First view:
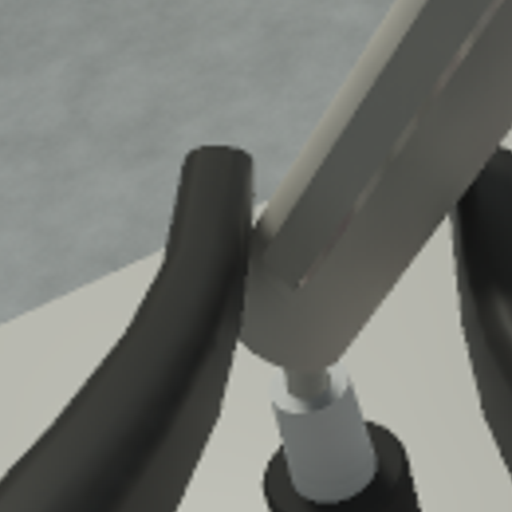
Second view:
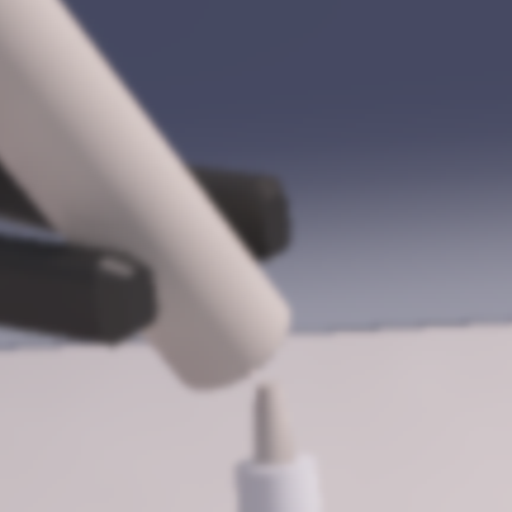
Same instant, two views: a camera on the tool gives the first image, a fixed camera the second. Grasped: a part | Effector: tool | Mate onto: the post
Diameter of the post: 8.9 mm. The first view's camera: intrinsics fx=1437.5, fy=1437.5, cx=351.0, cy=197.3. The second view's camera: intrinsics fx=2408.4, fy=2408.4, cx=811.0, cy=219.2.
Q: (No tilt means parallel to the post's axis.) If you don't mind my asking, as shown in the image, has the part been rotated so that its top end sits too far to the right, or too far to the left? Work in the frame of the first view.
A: Its top end sits 36° too far to the right.

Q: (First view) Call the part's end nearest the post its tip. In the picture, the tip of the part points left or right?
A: left

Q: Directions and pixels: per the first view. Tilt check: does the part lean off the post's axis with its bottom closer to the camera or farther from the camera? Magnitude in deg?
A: 15° farther

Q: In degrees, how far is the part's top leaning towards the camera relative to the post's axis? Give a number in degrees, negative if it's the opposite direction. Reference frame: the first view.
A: 15

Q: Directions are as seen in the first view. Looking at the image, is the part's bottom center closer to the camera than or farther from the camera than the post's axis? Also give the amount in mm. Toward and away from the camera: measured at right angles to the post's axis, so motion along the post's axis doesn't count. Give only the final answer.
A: 3.7 mm closer

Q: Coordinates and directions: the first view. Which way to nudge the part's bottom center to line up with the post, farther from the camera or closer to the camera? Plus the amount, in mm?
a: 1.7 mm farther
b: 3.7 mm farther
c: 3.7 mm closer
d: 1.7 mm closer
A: b

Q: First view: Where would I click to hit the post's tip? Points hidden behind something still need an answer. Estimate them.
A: (290, 321)

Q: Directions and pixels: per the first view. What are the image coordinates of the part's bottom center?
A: (282, 315)

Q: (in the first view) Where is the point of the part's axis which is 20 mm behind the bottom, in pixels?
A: (386, 164)

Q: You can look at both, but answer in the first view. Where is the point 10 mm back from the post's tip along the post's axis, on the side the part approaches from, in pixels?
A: (266, 239)

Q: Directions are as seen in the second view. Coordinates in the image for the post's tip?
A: (268, 383)

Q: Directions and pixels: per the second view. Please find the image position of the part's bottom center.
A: (234, 344)

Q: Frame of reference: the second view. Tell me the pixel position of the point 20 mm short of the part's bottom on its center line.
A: (128, 209)

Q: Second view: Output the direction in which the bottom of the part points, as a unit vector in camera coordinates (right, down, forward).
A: [0.37, 0.69, 0.62]

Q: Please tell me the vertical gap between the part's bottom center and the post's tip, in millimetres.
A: 4.0

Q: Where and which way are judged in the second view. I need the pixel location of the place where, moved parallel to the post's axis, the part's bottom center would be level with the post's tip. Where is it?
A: (237, 382)

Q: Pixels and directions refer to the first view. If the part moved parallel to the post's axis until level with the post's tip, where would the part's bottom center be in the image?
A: (291, 347)
